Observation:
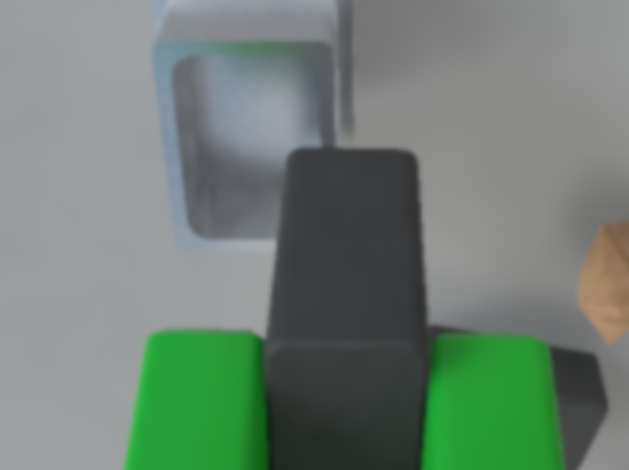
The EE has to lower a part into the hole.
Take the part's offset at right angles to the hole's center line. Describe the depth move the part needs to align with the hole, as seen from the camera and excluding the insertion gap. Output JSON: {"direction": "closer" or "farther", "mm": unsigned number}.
{"direction": "closer", "mm": 5.8}
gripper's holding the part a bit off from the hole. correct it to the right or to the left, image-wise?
to the left
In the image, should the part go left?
Yes
